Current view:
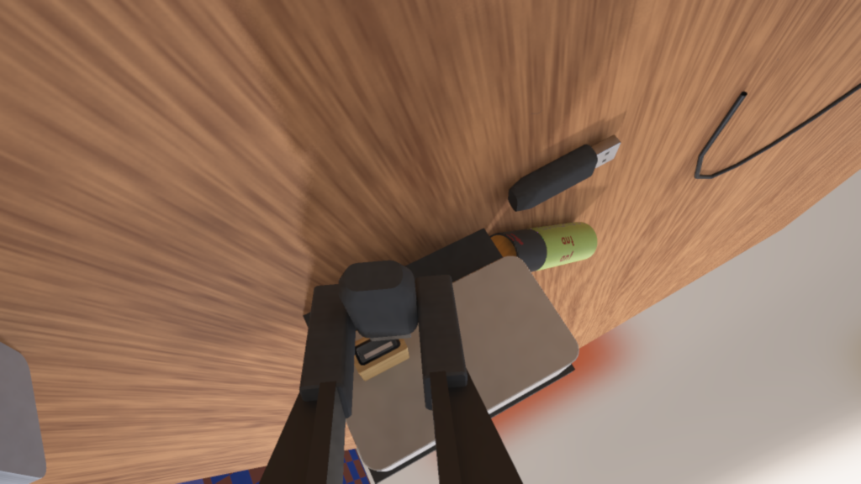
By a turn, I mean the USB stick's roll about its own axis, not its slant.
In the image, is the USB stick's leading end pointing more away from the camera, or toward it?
away
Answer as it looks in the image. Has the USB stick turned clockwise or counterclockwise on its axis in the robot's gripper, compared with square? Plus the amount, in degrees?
0 deg
